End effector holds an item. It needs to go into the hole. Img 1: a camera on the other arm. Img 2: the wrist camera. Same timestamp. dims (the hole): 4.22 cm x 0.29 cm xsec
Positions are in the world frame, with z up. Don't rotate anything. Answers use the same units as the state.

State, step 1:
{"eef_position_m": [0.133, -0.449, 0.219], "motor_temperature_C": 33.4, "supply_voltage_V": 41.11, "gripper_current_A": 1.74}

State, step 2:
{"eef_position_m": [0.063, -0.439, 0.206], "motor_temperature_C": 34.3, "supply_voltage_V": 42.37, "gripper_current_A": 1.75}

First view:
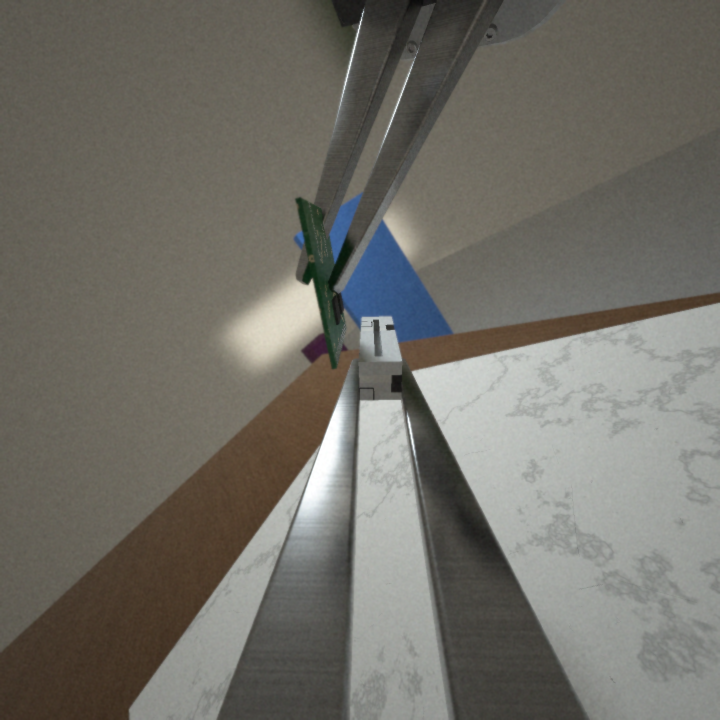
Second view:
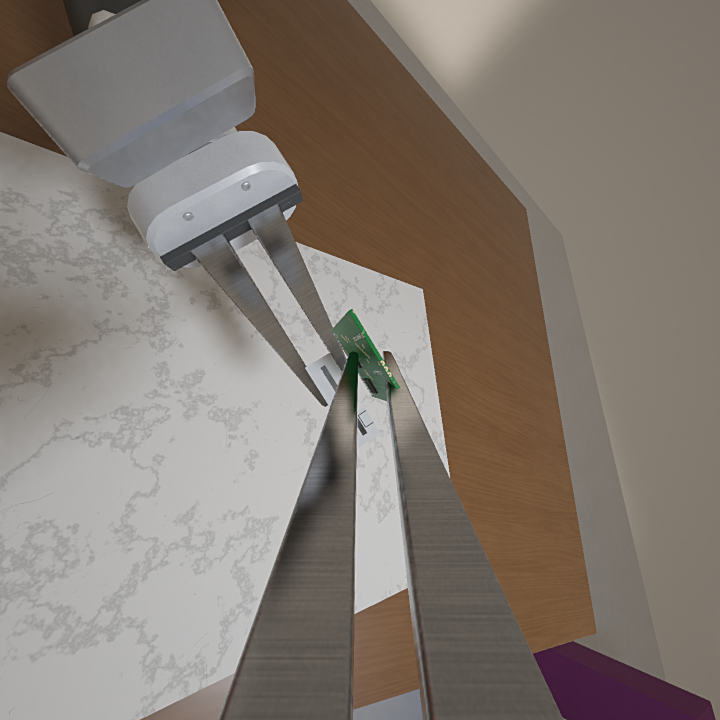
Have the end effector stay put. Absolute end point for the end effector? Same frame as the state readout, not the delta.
[0.063, -0.439, 0.206]

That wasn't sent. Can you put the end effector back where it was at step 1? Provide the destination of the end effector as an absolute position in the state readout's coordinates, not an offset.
[0.133, -0.449, 0.219]

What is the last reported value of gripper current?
1.75 A
